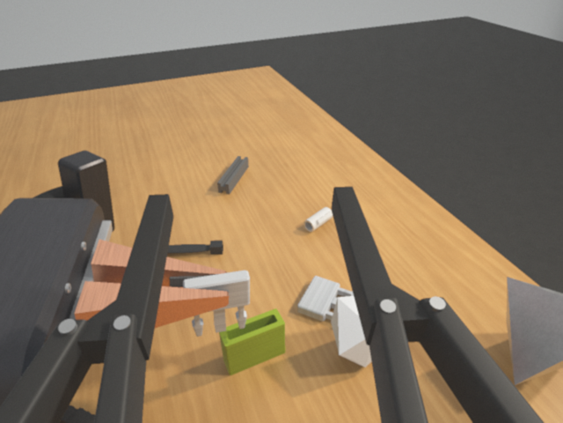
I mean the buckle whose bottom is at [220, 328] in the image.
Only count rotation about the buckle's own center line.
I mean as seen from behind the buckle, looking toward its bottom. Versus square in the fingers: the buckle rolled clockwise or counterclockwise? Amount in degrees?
5 degrees counterclockwise

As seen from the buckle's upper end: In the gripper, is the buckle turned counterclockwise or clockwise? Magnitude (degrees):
5 degrees counterclockwise
